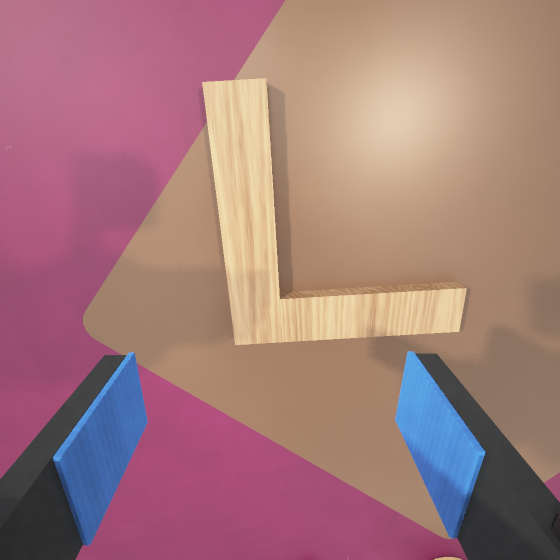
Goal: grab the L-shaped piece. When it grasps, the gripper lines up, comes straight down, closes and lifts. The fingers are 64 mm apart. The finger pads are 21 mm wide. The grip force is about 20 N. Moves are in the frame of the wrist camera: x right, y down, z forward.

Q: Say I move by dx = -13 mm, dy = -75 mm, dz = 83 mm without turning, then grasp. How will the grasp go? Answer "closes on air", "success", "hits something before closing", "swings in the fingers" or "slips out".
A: success
